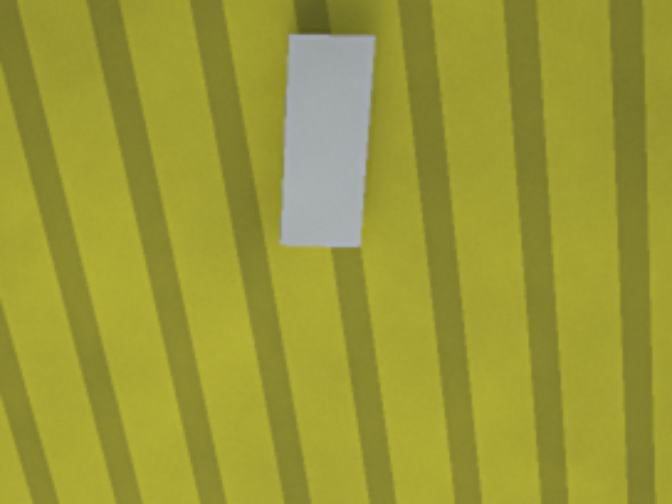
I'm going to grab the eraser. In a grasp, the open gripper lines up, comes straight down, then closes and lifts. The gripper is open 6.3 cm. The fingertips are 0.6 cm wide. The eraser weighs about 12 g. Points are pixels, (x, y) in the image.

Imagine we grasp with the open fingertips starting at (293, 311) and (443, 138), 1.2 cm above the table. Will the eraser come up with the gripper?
No.
